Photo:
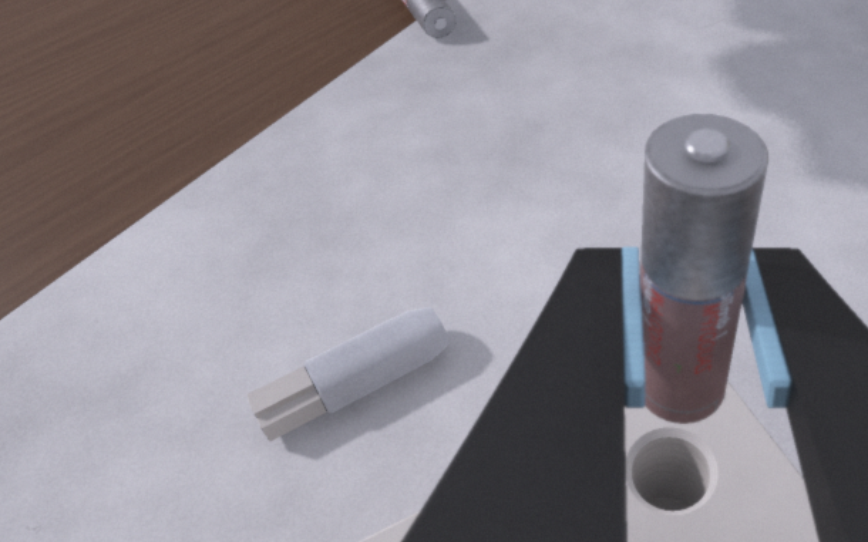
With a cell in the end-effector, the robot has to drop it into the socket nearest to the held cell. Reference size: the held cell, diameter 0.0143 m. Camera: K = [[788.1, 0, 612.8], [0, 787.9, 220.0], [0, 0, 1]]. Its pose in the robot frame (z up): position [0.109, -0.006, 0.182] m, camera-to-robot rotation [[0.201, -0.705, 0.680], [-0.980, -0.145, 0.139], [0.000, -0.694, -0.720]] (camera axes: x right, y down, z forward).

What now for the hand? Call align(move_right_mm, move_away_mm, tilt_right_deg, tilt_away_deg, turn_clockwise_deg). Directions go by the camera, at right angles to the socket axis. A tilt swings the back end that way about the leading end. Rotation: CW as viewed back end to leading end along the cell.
align(0.0, 0.3, 0, 0, 0)
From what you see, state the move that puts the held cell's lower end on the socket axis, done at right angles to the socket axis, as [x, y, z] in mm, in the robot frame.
[0.3, 0.0, 0.0]
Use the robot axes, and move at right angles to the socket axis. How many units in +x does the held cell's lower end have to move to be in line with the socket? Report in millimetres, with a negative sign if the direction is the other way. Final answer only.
+0.3
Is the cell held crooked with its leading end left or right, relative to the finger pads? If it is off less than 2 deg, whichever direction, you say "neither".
neither
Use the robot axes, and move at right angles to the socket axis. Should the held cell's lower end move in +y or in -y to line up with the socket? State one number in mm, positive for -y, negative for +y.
0.0
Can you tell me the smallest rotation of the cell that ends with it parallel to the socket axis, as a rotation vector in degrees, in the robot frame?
[0, 0, 0]
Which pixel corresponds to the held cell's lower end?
(680, 385)
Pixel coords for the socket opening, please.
(671, 469)
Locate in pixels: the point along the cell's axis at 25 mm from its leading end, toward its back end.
(691, 287)
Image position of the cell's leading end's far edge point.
(685, 348)
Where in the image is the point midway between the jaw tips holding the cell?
(686, 257)
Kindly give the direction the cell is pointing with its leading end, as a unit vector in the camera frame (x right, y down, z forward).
[0.00, 0.69, 0.72]
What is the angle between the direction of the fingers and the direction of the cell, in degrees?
74
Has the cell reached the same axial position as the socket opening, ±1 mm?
no
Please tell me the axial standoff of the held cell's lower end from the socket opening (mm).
29.6
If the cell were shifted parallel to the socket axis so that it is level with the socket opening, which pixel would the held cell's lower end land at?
(671, 470)
